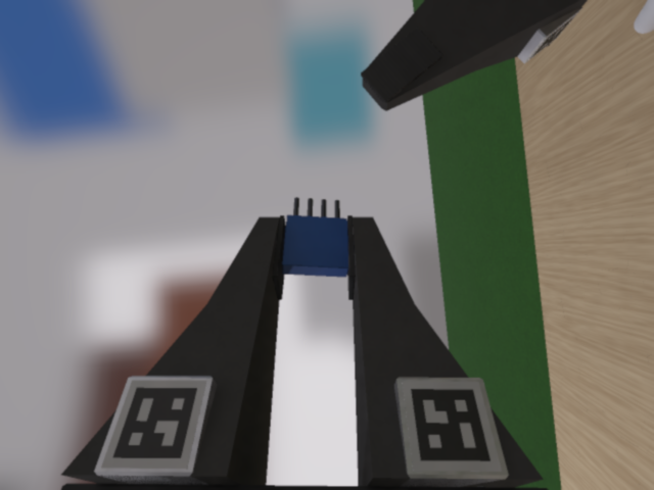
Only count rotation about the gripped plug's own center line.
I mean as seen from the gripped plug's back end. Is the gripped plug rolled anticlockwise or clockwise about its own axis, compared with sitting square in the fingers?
Clockwise
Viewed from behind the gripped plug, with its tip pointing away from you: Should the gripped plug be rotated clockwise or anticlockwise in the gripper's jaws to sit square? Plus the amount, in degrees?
Anticlockwise, 6 deg
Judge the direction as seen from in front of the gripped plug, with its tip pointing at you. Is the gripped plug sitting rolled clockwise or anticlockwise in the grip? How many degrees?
Anticlockwise, 6 deg
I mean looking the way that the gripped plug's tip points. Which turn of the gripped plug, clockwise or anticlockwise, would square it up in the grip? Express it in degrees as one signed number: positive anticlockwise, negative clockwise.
6
